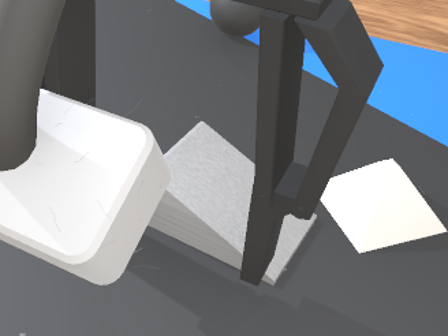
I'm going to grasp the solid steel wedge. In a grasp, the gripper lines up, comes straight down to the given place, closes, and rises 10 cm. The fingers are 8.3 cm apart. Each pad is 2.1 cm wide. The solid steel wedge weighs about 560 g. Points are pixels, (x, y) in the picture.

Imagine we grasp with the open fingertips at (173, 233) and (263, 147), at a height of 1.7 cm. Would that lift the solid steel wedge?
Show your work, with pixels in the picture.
Way in: clear.
The fingers overlap it by 1.1 cm from their tips.
Width at the pads: 5.2 cm
Once gripped, the pads press on it head-on.
Weight: about 560 g
Center of mass: (216, 197), 0.1 cm horizontally from the middle of where it's gripped
The pads can hold that.
Answer: Yes
